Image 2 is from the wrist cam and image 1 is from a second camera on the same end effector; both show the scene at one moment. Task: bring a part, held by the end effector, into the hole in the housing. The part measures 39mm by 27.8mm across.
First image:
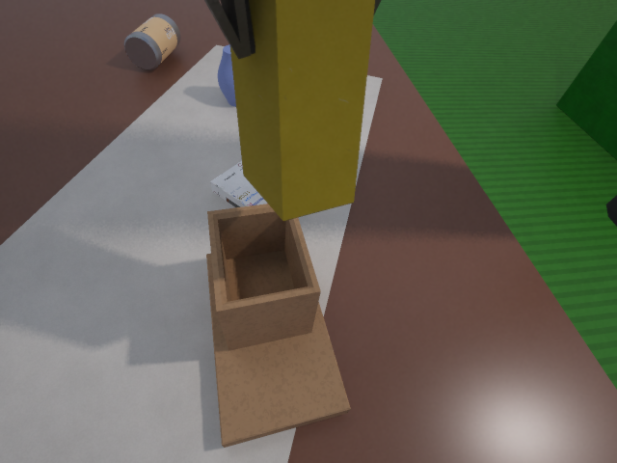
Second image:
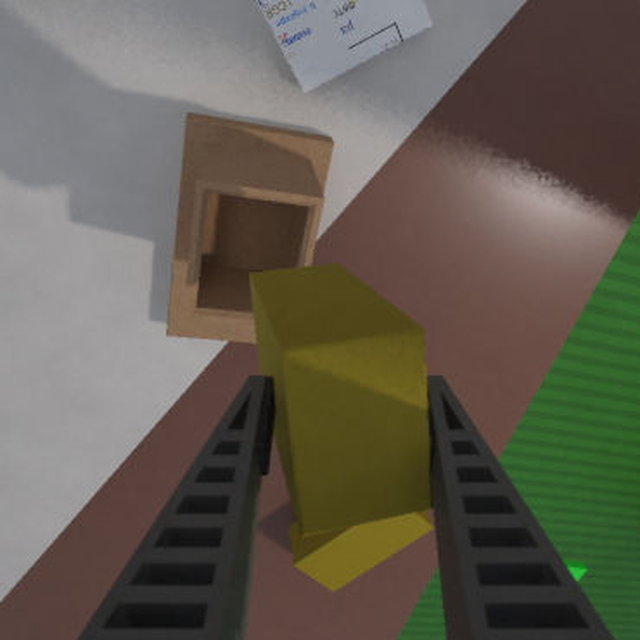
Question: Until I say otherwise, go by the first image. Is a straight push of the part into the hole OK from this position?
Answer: Not yet. Tilt the part's back end 2 degrees right and 17 degrees towards the camera, pivoting on its leading end. Turn it 13 degrees clockwise, as seen from its back end. Move the part 14.7 mm left. Then slide it straight in.
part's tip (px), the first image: x=294, y=189
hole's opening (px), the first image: x=259, y=248
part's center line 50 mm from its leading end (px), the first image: x=293, y=39
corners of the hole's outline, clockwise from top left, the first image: x=217, y=216, x=286, y=207, x=308, y=284, x=226, y=299
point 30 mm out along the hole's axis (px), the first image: x=257, y=204
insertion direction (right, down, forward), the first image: [-0.08, 0.62, 0.78]
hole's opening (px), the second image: x=251, y=260
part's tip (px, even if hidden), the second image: x=299, y=327
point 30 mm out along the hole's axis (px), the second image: x=253, y=302
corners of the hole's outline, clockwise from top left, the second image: x=208, y=194, x=310, y=208, x=288, y=318, x=195, y=310
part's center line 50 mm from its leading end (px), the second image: x=333, y=385
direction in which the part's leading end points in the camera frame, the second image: [-0.23, -0.19, 0.95]
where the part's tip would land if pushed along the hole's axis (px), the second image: x=289, y=270
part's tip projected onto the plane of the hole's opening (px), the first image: x=291, y=247
